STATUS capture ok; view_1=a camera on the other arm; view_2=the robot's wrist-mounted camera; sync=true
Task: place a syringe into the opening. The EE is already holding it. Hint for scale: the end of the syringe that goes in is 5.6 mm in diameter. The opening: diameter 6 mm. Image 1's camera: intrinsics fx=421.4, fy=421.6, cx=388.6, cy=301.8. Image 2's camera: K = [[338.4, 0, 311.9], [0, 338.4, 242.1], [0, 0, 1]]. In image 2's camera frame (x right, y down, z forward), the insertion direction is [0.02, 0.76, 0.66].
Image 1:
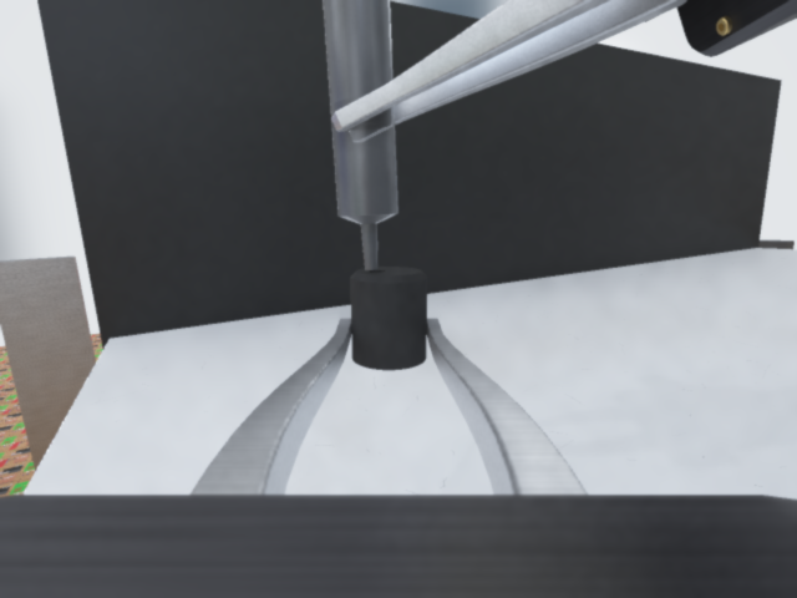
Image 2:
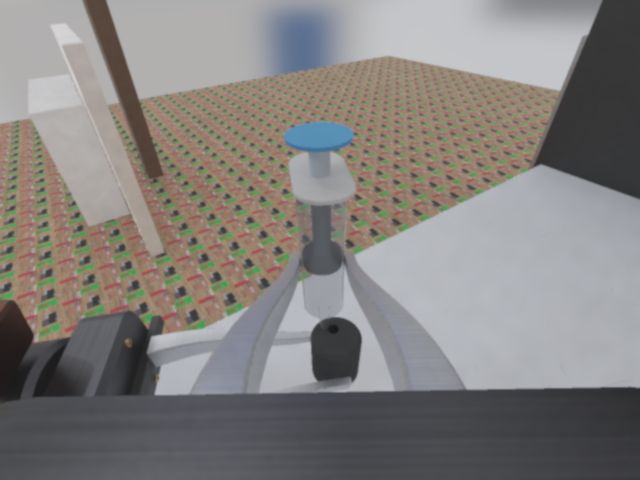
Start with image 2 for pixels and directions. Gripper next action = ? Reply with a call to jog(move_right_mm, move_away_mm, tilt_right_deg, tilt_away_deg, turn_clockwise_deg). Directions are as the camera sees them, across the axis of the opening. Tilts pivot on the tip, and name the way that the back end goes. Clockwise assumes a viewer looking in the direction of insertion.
jog(4.8, -0.9, 1, -3, 0)
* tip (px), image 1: (371, 269)
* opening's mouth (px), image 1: (376, 271)
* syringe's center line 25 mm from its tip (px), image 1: (367, 193)
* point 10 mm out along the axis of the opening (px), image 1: (376, 242)
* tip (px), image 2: (324, 326)
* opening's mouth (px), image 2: (333, 329)
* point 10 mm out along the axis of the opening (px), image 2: (333, 317)
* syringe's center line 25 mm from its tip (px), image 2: (323, 294)
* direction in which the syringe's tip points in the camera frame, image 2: [0.04, 0.78, 0.62]
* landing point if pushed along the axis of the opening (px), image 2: (324, 327)
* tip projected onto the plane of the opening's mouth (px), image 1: (371, 273)
